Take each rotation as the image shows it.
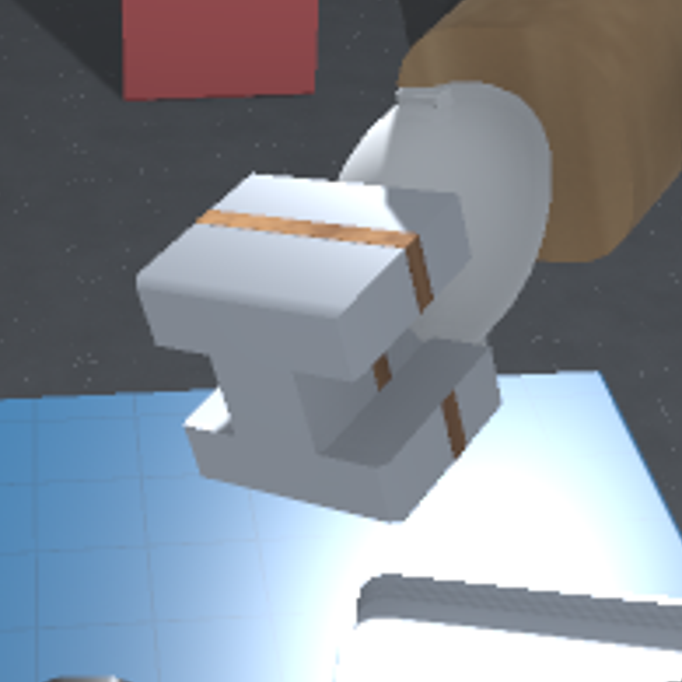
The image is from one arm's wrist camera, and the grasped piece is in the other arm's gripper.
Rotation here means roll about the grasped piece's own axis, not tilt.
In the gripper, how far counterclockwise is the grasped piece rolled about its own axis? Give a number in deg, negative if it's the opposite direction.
20
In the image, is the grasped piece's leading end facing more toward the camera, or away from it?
toward
